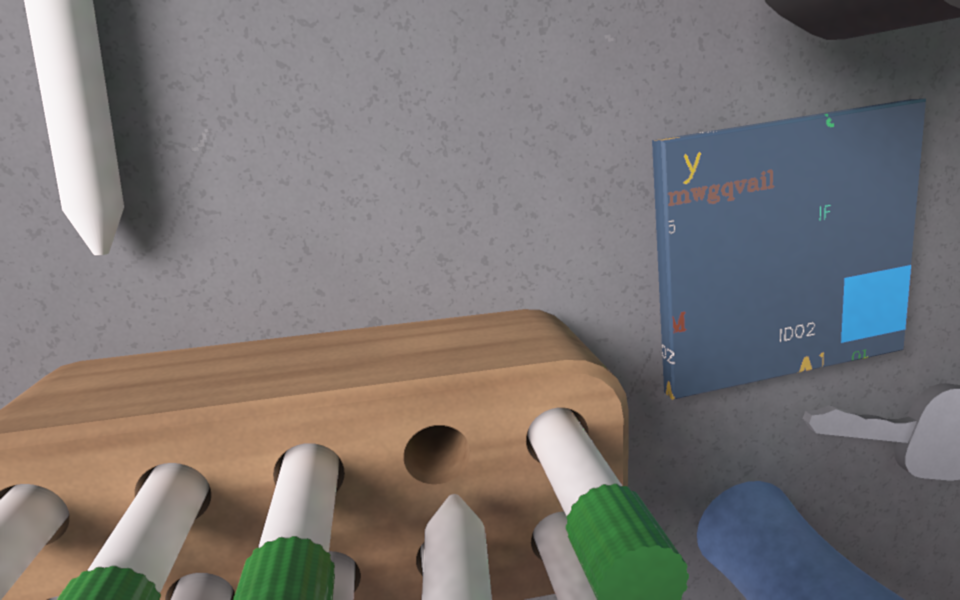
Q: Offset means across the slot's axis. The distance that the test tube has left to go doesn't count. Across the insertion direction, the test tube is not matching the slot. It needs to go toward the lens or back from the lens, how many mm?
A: Toward the lens, 5.7 mm.

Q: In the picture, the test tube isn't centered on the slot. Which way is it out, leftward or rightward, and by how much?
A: Rightward, 1.3 mm

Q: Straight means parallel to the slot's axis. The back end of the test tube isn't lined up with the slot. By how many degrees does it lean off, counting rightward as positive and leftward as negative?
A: -6°

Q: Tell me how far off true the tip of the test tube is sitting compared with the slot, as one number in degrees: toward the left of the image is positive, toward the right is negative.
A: -6°

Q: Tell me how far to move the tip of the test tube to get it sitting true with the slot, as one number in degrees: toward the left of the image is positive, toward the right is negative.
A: 6°
